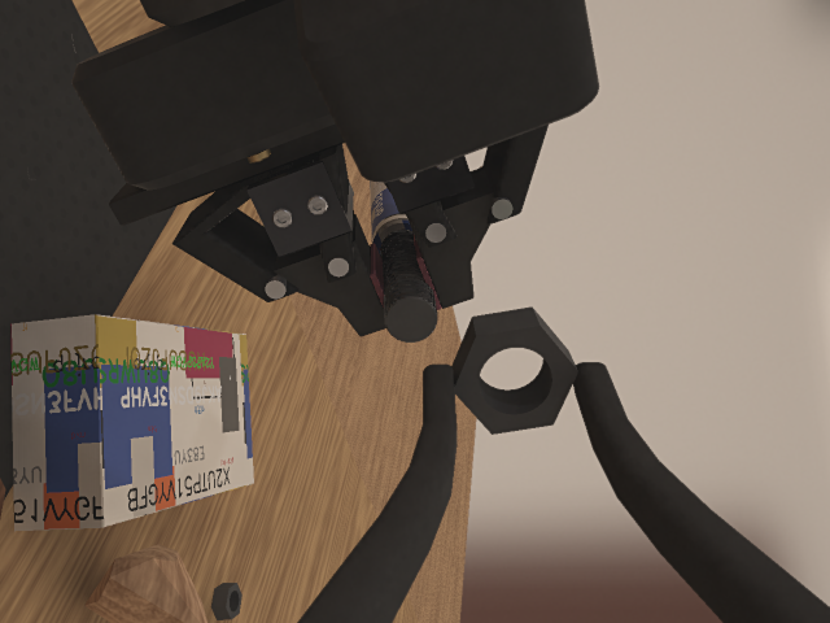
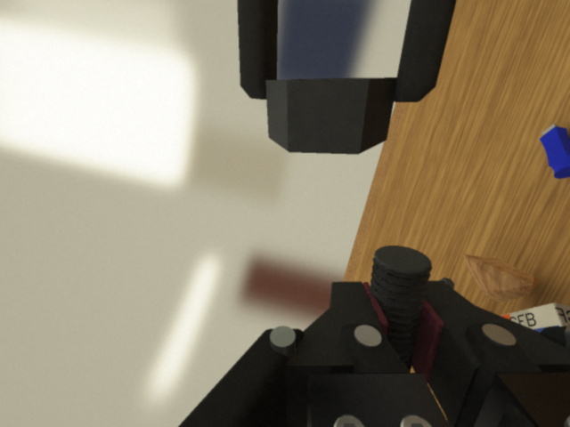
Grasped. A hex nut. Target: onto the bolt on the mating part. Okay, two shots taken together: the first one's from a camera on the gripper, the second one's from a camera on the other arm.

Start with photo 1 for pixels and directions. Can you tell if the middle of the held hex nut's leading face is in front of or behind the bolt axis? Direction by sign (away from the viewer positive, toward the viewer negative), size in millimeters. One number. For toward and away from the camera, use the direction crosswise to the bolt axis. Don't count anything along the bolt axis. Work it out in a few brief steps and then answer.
Photo 1: leading end at (508,358), bolt at (411,320)
Photo 2: leading end at (325,140), bolt at (401,256)
Let g be the gap along the axis, d the offset away from photo 1's camera, and s the offset to the right in photo 1
s ≈ 17.6 mm
In photo 1 it looks 9.2 mm out along the axis: 0.49 g + 0.86 d - 0.09 s = 9.2
In photo 2 it looks 19.0 mm out along the axis: 0.89 g + 0.43 d - 0.15 s = 19.0
Solving: g = 25.2 mm, d = -1.8 mm
=> -1.8
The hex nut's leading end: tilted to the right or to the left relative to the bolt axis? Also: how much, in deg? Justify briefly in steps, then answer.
Leading end at (508,358)
10 mm back along its center line: (515,381)
If it were straight, that would be at (518,389)
The difference has a component of 1.7 px to the left
At about 5.72 px/mm, that's 1.7 / 5.72 = 0.3 mm
Its rear end leans asin(0.3 / 10) = 2° that way, so its leading end points to the right
=> Right, 2°
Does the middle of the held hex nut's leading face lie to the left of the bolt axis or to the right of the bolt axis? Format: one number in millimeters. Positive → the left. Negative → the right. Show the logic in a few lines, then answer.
Leading end at (508,358), bolt at (411,320)
Gap along the axis ≈ 25.2 mm
Pushed straight on, it lands at (489,296)
Its miss has a component of 81.1 px to the right
Scale that way ≈ 4.62 px/mm
Offset = 81.1 / 4.62 = 17.6 mm
=> -17.6
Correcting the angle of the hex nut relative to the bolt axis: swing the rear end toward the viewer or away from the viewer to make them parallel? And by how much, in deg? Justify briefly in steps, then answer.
If it were straight, the hex nut would be seen about 34° from end-on
It's seen about 24° from end-on
Its rear end leans 34 - 24 = 10° toward the viewer, so its leading end points away from the viewer
=> Away, 10°
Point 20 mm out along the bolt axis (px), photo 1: (417,371)
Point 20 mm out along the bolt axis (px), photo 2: (415,165)
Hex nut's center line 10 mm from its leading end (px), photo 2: (328,80)
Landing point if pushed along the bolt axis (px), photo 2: (321,256)
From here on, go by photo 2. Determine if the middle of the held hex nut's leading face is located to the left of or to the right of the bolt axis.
Left
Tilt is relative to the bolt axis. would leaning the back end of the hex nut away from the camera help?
yes
